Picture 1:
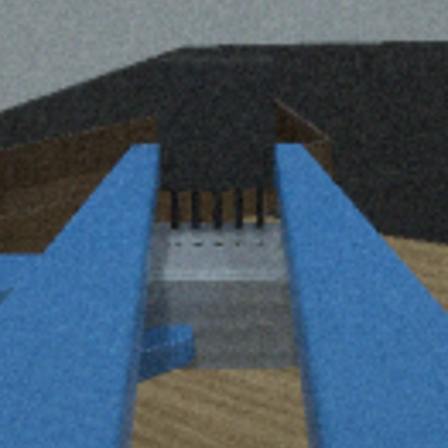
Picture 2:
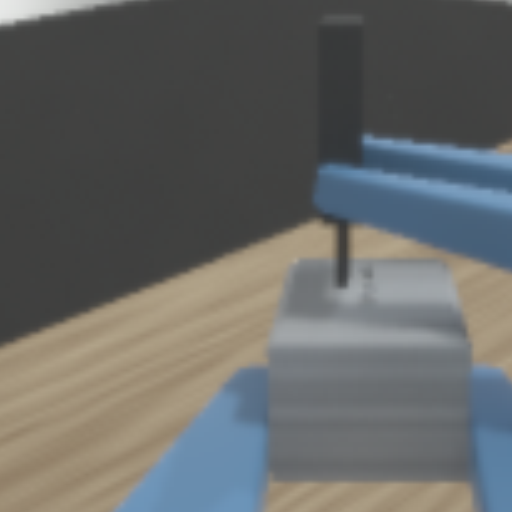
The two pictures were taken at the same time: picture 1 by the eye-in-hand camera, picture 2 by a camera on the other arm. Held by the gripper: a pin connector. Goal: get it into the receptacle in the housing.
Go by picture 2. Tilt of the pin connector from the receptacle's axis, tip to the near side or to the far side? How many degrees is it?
0 deg

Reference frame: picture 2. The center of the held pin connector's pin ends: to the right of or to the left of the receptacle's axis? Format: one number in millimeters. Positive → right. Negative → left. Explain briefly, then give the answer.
Tip at (343, 270), receptacle at (366, 284)
Gap along the axis ≈ 1.6 mm
Pushed straight in, it lands at (343, 284)
Its miss has a component of 22.9 px left
Scale that way ≈ 8.71 px/mm
Offset = 22.9 / 8.71 = 2.6 mm
=> -2.6

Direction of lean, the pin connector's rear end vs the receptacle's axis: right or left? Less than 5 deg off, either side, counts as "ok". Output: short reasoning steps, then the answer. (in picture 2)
Tip at (343, 270)
20 mm back along its center line: (342, 95)
If it were straight, that would be at (342, 95)
The difference has a component of 0.0 px left
At about 9.06 px/mm, that's 0.0 / 9.06 = 0.0 mm
Its rear end leans asin(0.0 / 20) = 0° that way
=> ok
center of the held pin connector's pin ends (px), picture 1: (217, 227)
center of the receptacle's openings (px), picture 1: (218, 243)
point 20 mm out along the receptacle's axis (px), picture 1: (217, 123)
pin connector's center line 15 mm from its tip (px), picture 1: (216, 139)
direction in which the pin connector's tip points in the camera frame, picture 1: [0.01, 0.98, 0.19]
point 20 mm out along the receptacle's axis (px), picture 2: (366, 109)
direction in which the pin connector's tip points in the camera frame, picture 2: [0.00, 0.97, 0.24]
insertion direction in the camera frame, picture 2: [0.00, 0.97, 0.24]
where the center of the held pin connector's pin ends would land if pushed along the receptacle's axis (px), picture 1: (217, 236)
